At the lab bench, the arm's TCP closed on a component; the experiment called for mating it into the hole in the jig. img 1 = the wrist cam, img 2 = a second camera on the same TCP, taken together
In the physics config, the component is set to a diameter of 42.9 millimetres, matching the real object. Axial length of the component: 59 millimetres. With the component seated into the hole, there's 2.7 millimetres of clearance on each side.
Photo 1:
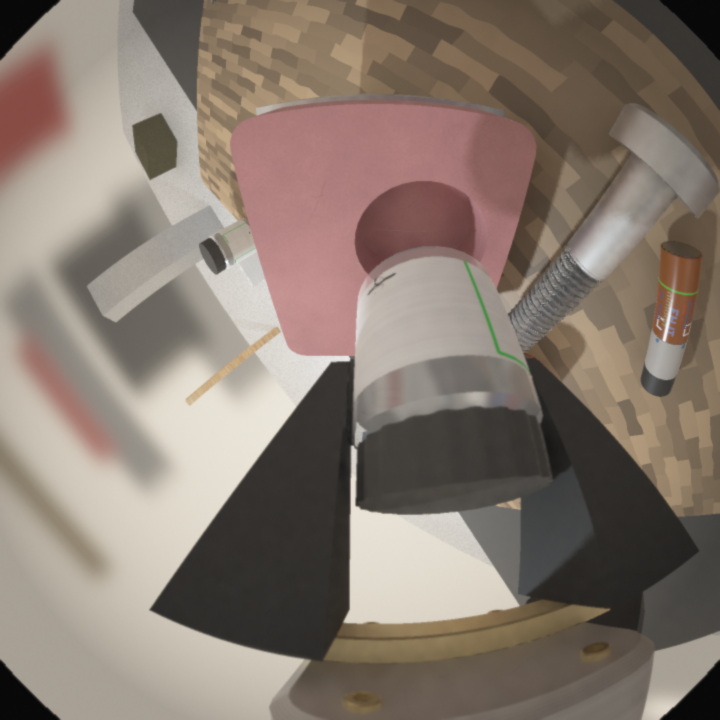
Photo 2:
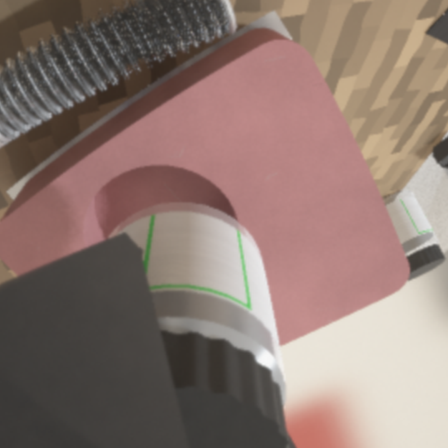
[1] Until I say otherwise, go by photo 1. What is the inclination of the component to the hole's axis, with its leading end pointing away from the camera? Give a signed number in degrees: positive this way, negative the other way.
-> 0
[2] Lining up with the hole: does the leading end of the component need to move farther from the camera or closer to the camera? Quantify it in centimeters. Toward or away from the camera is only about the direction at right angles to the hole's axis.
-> 0.6 cm closer
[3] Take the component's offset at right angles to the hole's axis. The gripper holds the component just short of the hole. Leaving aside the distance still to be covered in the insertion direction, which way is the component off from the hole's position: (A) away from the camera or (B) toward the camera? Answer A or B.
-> A
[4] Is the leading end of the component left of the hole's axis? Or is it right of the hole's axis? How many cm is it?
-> 0.3 cm left
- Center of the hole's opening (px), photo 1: (422, 244)
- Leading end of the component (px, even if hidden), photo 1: (426, 301)
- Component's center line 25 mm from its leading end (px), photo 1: (438, 367)
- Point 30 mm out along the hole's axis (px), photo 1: (437, 299)
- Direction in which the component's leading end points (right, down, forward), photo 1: [0.02, -0.80, 0.60]
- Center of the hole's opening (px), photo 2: (160, 238)
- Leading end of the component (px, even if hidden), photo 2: (180, 272)
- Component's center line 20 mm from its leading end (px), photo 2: (179, 320)
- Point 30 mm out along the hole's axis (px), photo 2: (154, 296)
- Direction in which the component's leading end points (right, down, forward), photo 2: [0.05, -0.66, 0.75]
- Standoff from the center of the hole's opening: 2.3 cm
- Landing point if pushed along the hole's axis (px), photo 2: (182, 229)
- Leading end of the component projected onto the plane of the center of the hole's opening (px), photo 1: (417, 260)
